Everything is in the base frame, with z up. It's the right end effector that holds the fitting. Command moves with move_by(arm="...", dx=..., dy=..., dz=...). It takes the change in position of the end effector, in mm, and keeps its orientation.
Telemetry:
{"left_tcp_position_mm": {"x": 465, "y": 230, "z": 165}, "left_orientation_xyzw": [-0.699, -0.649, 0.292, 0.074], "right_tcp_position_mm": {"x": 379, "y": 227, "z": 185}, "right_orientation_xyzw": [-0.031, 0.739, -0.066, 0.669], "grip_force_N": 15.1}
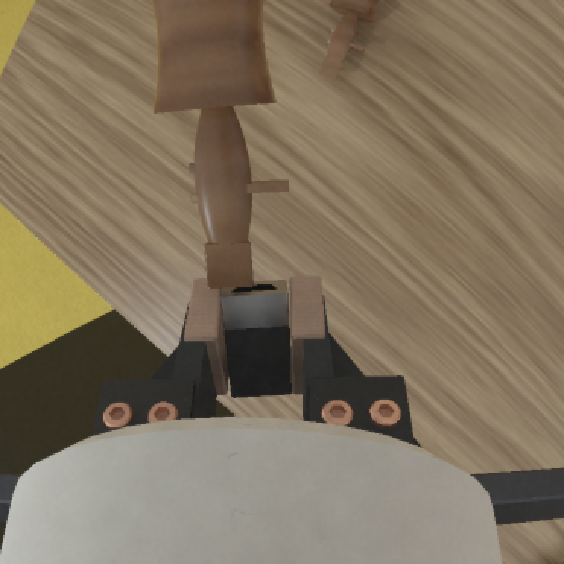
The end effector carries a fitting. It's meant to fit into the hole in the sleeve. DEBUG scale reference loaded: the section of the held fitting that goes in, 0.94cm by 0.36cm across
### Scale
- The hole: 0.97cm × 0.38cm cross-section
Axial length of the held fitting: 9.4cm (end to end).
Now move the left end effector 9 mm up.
move_by(arm="left", dx=0, dy=0, dz=9)
